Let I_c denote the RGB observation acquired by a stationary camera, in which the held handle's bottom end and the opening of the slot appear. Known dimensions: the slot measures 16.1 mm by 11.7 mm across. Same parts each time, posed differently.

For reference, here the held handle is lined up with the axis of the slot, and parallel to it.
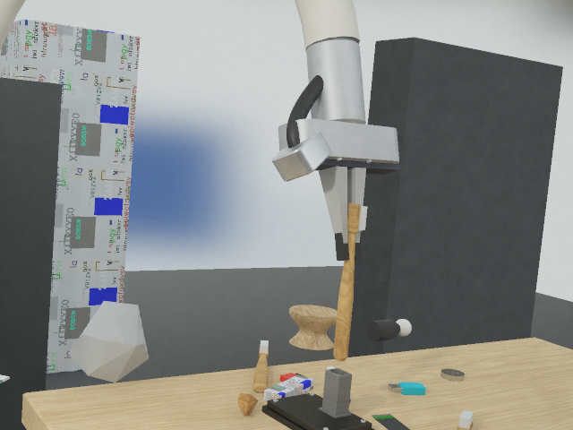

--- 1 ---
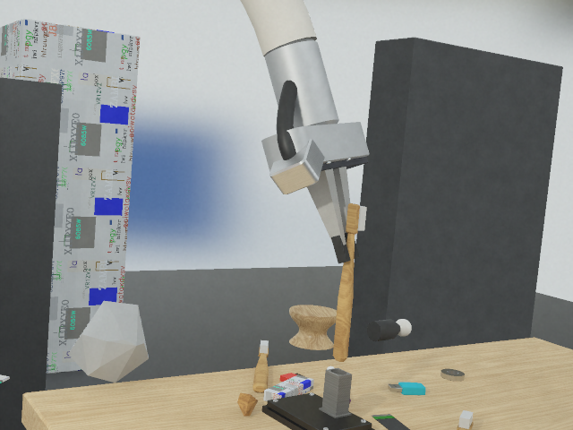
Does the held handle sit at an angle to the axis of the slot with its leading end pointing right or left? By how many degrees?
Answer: 0°

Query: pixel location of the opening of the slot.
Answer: (338, 371)

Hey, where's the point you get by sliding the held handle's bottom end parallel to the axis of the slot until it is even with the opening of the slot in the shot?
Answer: (338, 372)

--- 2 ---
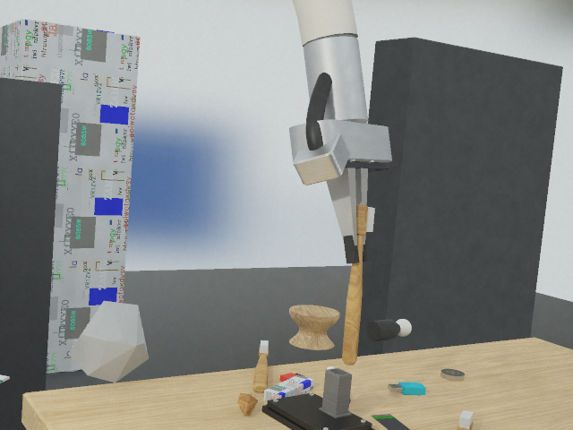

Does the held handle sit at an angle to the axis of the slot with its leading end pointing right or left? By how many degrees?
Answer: right, 1°

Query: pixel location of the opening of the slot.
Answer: (338, 371)

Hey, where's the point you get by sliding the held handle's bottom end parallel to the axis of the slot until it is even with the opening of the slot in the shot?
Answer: (347, 376)

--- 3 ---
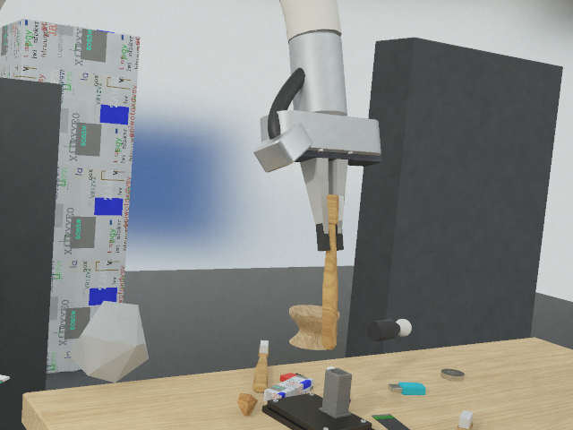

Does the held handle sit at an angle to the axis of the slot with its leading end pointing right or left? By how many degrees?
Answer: right, 4°

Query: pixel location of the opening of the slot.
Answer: (338, 371)

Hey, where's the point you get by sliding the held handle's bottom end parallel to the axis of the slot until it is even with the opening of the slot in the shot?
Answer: (327, 366)

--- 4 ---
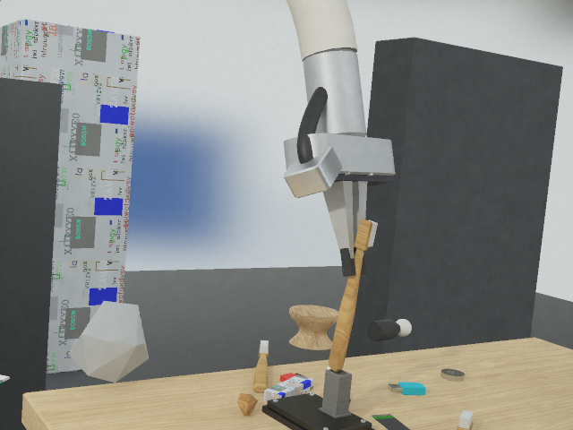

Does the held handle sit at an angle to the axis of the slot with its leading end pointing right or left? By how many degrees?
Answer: left, 6°

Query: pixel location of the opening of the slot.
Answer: (338, 371)

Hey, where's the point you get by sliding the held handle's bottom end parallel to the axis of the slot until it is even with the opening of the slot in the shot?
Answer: (334, 370)

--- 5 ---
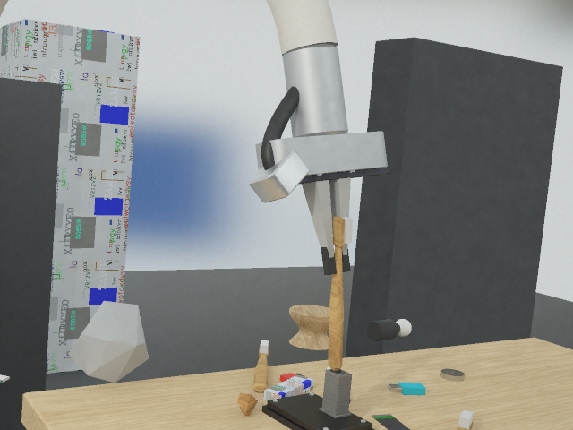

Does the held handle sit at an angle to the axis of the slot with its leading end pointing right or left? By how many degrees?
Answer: right, 4°

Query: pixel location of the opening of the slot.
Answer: (338, 371)

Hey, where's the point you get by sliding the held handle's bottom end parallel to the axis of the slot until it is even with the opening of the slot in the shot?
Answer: (334, 370)

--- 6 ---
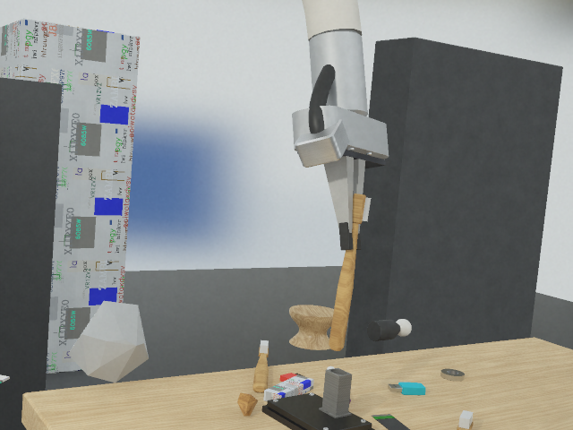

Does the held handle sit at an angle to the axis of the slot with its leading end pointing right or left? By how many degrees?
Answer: left, 3°

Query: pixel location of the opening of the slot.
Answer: (338, 371)

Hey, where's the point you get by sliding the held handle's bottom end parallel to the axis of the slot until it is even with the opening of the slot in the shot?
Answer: (333, 371)

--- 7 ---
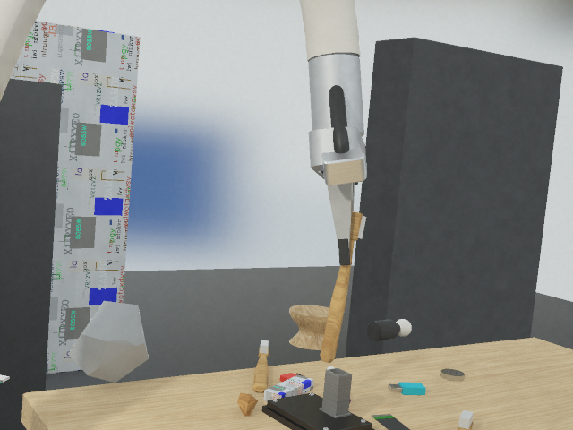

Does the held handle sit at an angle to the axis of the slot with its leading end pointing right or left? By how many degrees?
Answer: left, 6°

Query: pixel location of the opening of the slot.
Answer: (338, 371)

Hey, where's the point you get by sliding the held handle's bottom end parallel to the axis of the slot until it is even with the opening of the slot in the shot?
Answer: (326, 363)
